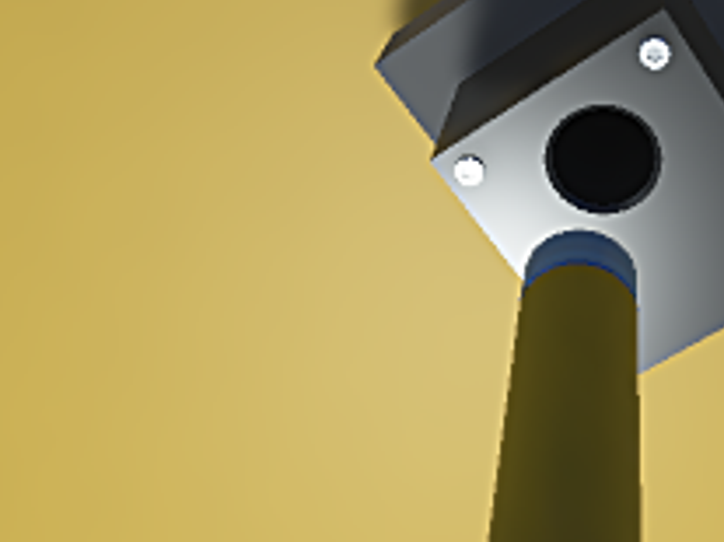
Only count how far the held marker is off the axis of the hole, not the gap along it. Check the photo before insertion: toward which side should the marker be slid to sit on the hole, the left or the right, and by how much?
The right, 2 mm
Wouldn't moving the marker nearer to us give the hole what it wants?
No
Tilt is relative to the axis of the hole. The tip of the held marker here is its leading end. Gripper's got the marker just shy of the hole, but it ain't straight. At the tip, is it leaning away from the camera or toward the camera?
Toward
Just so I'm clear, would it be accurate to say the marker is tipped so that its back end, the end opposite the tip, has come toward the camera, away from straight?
No
